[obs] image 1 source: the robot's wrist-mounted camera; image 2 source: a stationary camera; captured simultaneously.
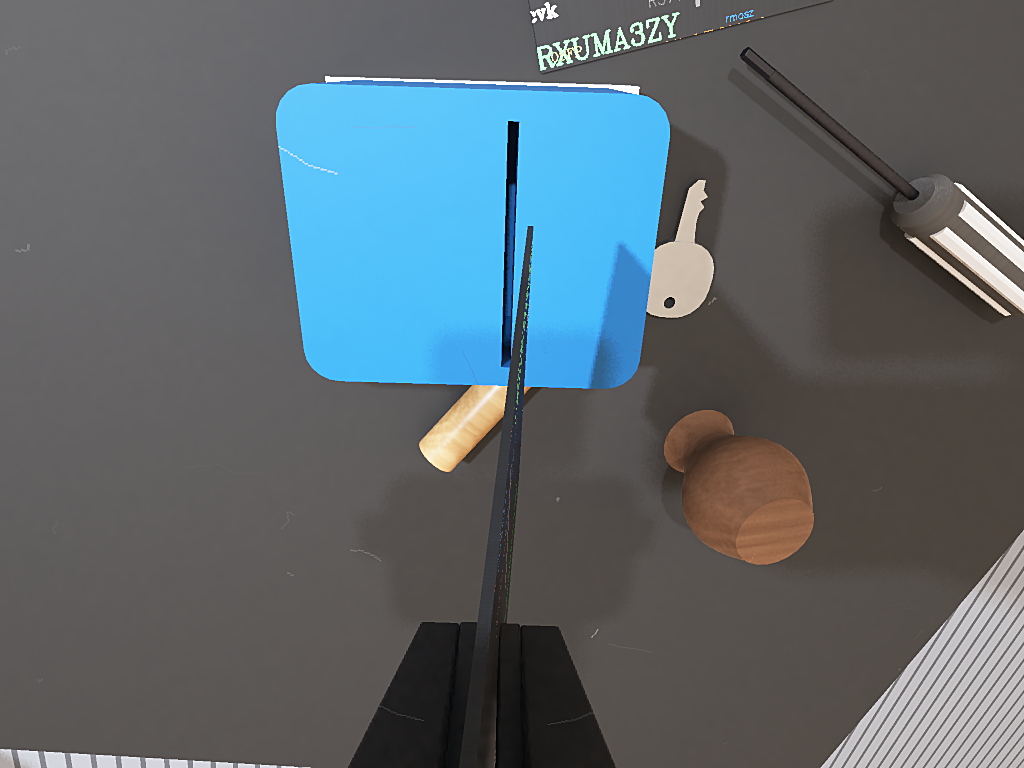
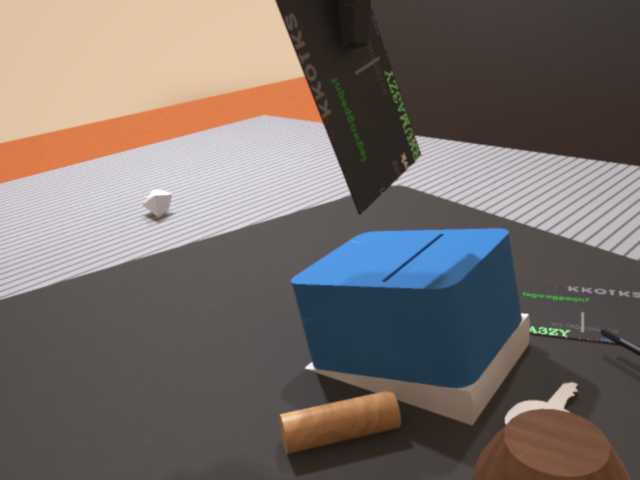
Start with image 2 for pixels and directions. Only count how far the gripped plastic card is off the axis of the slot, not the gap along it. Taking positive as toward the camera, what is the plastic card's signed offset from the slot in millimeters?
+10.7 mm
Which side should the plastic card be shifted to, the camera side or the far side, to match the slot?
The far side, 10.7 mm.
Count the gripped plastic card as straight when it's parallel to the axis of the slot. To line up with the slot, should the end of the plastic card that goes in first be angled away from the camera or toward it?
toward
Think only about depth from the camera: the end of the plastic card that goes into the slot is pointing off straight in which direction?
Away from the camera
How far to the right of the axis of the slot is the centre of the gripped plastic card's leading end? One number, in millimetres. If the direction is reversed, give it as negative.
-3.2
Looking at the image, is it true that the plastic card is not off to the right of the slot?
Yes
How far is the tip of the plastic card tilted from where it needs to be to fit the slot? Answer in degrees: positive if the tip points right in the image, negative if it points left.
+8°
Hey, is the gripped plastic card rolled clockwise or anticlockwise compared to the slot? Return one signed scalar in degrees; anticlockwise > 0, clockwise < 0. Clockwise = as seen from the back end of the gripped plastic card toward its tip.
0
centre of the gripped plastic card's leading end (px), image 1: (522, 369)
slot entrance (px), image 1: (509, 255)
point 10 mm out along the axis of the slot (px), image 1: (509, 268)
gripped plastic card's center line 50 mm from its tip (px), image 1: (498, 623)
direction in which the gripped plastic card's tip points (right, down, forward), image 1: [0.08, -0.57, 0.82]
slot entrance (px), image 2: (415, 256)
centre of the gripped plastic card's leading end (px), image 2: (392, 183)
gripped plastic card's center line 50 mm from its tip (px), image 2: (349, 63)
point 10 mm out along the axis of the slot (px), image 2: (410, 234)
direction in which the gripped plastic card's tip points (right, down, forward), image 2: [0.36, 0.87, 0.35]
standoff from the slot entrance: 35.7 mm
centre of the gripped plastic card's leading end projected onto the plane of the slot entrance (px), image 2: (409, 265)
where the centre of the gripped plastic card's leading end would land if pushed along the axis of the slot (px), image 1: (520, 301)
